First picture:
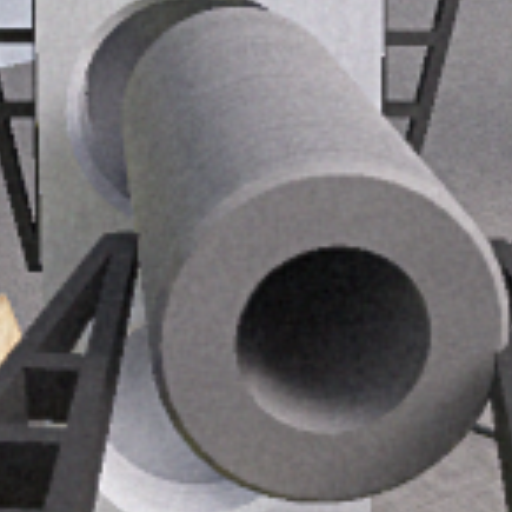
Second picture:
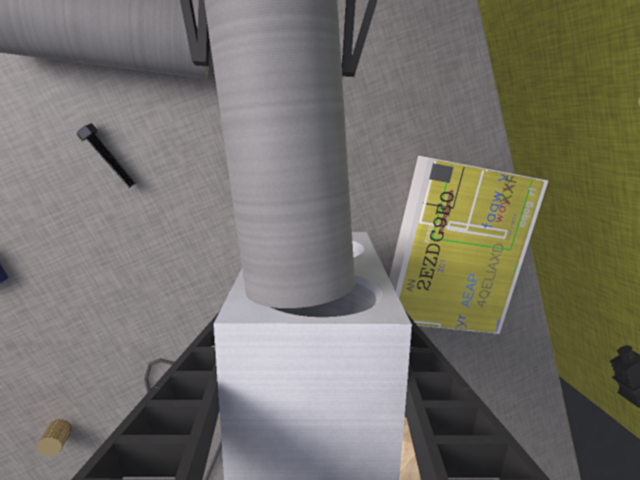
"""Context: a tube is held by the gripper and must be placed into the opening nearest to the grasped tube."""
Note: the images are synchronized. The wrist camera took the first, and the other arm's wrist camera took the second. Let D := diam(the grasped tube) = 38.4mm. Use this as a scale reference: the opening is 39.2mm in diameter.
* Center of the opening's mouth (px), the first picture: [194, 112]
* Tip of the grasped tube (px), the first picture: [236, 119]
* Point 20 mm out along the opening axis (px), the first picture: [192, 142]
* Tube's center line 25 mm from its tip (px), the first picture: [252, 157]
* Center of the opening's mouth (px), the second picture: [320, 291]
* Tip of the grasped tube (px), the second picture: [300, 285]
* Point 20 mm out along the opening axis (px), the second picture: [321, 235]
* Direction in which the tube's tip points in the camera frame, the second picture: [0.08, 0.95, 0.28]
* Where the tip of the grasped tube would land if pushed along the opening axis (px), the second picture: [300, 290]
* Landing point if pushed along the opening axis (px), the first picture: [236, 116]
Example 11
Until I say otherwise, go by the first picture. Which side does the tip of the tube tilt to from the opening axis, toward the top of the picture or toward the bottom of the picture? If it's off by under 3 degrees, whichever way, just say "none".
none
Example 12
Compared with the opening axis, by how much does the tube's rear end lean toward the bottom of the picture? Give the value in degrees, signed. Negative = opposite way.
0
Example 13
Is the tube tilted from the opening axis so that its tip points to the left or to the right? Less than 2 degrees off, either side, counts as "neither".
Left
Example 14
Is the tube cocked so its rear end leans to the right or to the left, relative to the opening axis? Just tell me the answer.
Right
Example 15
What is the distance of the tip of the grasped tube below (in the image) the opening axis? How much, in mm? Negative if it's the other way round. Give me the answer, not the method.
1
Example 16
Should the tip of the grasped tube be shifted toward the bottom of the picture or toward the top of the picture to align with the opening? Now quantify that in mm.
1 mm up
